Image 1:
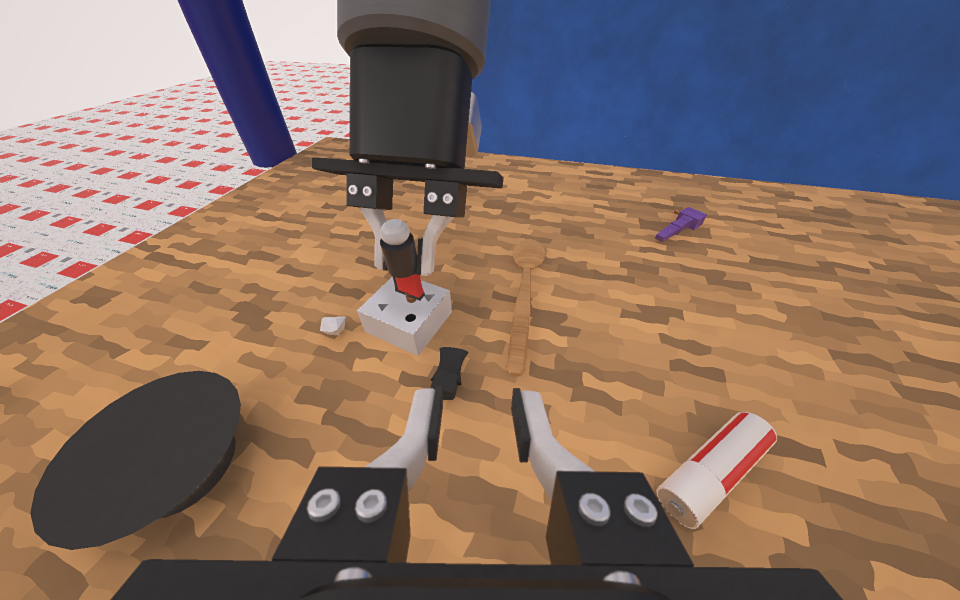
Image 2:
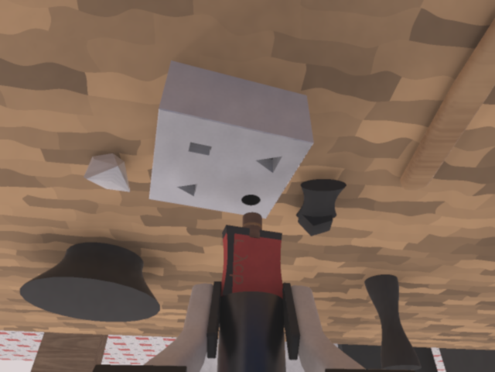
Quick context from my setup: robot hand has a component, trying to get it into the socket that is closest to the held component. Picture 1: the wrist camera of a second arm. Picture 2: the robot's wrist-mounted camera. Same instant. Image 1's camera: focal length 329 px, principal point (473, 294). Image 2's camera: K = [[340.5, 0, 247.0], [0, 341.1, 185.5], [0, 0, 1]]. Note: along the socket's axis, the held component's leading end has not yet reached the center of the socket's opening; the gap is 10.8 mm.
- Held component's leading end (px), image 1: (411, 299)
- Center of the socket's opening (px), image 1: (410, 317)
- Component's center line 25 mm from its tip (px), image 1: (404, 269)
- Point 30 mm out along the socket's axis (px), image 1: (402, 282)
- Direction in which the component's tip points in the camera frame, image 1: [0.03, 0.68, 0.73]
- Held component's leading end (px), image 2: (252, 216)
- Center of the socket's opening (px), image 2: (250, 200)
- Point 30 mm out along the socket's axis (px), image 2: (250, 280)
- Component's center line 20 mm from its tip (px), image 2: (251, 276)
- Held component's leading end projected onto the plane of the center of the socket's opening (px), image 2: (252, 190)
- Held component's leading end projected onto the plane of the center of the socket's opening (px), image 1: (414, 311)
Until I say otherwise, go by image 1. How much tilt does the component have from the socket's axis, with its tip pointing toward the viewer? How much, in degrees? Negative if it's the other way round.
-3
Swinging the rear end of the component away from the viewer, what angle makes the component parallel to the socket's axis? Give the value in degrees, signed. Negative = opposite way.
3
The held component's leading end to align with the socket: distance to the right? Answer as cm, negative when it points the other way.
-0.3
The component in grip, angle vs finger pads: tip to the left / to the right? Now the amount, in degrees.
0°
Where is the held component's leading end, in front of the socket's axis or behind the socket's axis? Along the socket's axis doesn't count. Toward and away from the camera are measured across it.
Behind
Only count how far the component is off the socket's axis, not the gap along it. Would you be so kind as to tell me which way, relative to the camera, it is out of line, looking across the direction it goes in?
Away from the camera
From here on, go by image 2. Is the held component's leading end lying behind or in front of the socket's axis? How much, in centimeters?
0.6 cm in front
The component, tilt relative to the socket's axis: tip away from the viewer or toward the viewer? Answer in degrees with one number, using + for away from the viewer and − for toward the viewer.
-3
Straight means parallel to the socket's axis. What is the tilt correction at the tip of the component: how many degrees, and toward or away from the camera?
3° away from the camera
